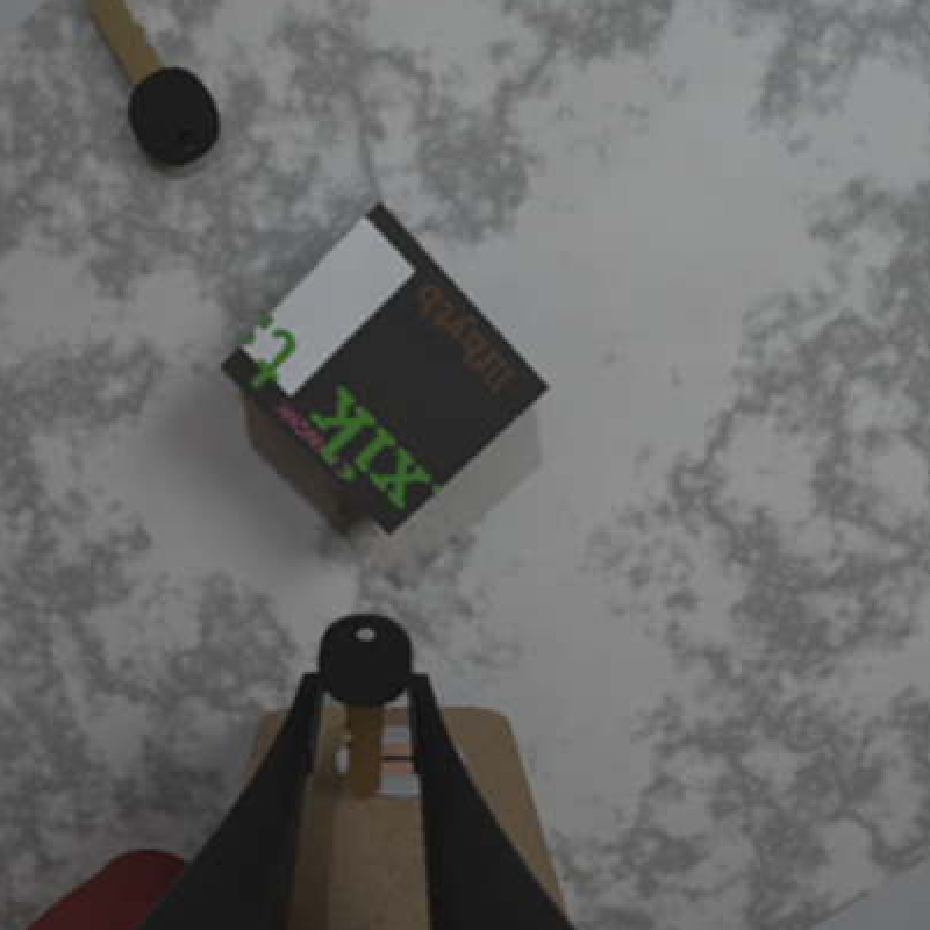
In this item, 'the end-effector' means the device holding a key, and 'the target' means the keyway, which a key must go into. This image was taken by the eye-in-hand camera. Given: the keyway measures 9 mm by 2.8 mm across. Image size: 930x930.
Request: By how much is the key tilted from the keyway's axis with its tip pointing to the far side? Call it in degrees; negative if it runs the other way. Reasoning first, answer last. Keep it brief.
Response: Tip at (360, 796)
30 mm back along its center line: (365, 671)
If it were straight, that would be at (360, 671)
The difference has a component of 0.0 px to the far side
At about 2.09 px/mm, that's 0.0 / 2.09 = 0.0 mm
Its rear end leans asin(0.0 / 30) = 0° that way
Final answer: 0
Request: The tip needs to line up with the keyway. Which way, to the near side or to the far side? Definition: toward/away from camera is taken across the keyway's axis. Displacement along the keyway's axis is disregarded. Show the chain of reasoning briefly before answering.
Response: Tip at (360, 796), keyway at (400, 758)
Gap along the axis ≈ 0.2 mm
Pushed straight in, it lands at (360, 797)
Its miss has a component of 38.6 px to the near side
Scale that way ≈ 2.44 px/mm
Offset = 38.6 / 2.44 = 15.8 mm
Final answer: far side
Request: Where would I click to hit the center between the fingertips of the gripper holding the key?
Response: (365, 681)
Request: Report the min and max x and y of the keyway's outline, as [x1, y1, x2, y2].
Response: [381, 755, 419, 762]
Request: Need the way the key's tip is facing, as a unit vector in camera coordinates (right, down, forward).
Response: [-0.03, 0.96, 0.27]
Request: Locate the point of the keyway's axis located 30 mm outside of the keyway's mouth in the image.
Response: (401, 642)
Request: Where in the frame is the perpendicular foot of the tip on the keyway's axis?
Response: (400, 758)
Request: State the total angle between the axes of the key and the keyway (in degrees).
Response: 2°
